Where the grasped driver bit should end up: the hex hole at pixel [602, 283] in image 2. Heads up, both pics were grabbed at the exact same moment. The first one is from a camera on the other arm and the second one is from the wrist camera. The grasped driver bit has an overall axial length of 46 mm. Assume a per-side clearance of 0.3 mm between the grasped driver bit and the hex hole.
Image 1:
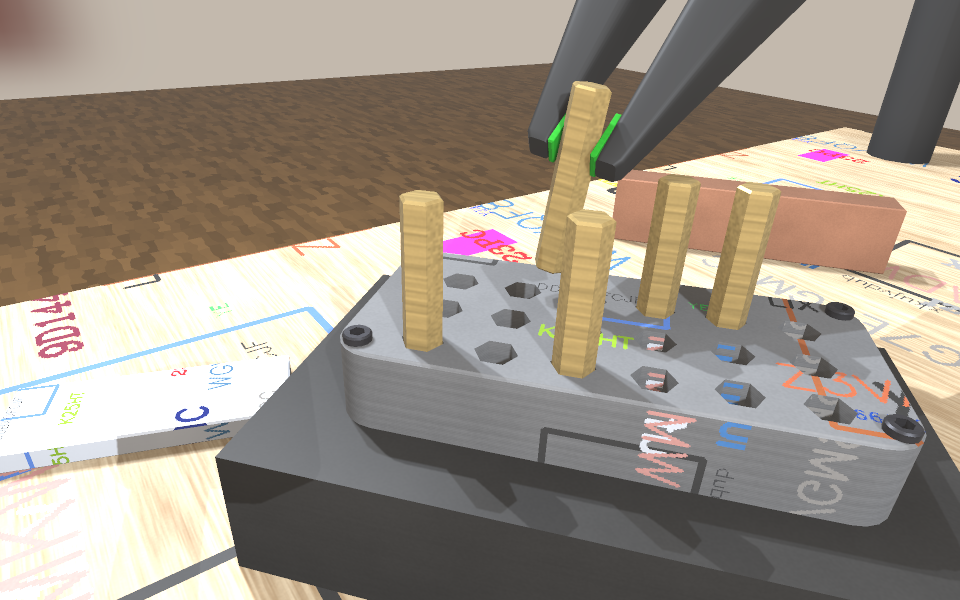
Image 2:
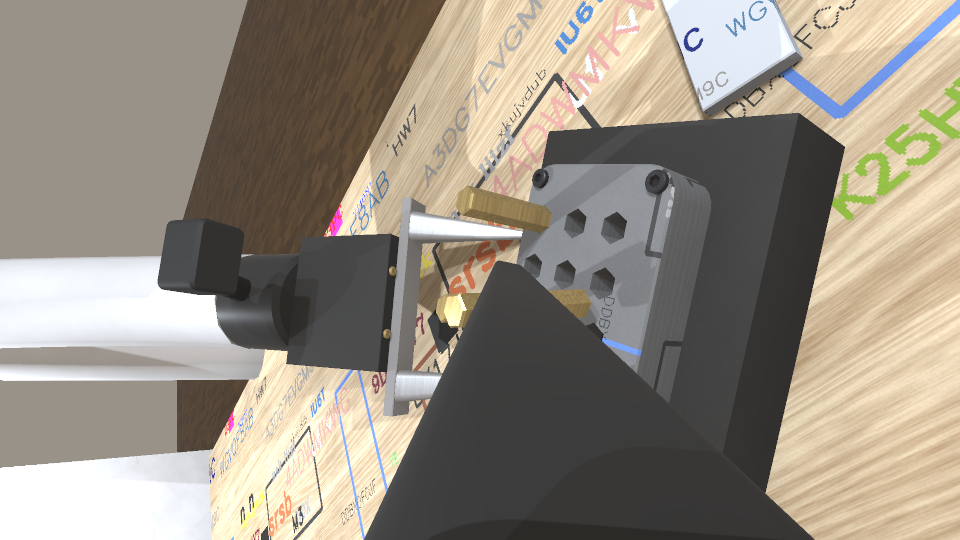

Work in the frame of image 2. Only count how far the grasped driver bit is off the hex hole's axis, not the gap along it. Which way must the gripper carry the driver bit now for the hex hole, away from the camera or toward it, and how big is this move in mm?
Toward the camera, 0.6 mm.
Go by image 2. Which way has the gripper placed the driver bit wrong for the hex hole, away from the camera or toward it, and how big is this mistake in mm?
Away from the camera, 0.6 mm.
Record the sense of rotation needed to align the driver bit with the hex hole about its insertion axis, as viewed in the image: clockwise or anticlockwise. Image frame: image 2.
anticlockwise
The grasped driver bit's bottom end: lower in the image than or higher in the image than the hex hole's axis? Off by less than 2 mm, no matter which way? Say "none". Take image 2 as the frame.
lower
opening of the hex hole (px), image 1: (522, 290)
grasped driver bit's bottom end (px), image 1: (550, 266)
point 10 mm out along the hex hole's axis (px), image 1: (525, 256)
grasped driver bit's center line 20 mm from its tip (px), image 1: (567, 194)
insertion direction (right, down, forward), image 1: [-0.03, 0.88, 0.47]
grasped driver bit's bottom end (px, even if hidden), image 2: (580, 303)
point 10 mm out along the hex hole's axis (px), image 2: (580, 280)
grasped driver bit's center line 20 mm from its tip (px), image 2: (531, 306)
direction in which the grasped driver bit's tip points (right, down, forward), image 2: [0.79, 0.00, 0.61]
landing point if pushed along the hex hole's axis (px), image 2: (597, 305)
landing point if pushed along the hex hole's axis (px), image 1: (548, 294)
